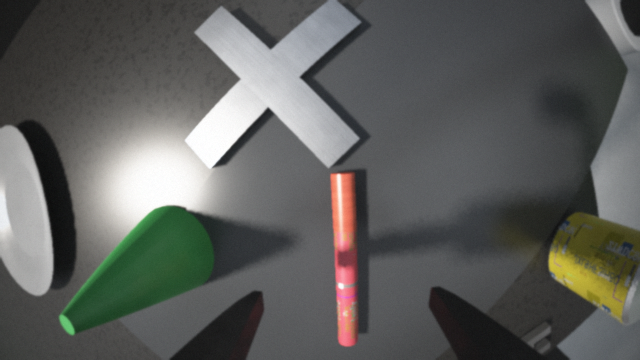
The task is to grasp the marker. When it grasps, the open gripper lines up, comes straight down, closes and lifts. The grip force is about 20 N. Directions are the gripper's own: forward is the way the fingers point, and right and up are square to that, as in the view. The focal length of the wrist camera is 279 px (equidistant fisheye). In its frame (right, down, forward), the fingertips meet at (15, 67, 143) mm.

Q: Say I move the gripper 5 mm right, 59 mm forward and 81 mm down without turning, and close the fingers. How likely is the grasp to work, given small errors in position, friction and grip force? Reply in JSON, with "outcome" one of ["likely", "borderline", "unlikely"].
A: {"outcome": "borderline"}

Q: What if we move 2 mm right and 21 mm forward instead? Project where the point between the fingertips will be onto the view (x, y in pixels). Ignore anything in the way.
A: (349, 284)

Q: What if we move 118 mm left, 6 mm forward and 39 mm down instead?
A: (173, 331)
